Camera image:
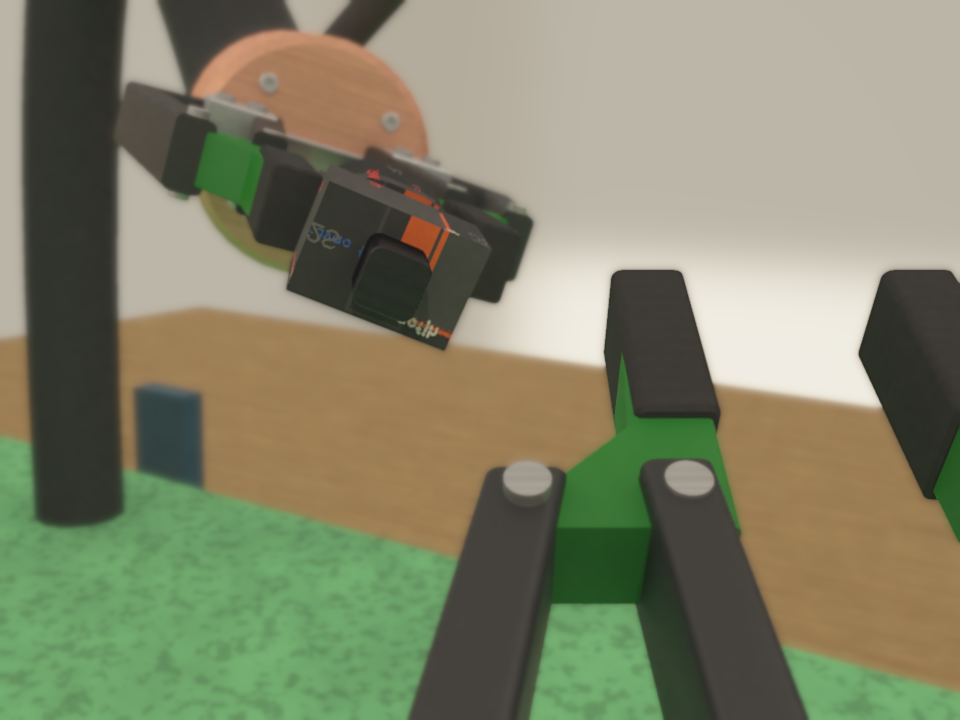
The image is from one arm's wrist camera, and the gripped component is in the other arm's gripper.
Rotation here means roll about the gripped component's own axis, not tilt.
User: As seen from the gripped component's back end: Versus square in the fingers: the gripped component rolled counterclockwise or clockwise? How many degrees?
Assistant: 5.5° counterclockwise
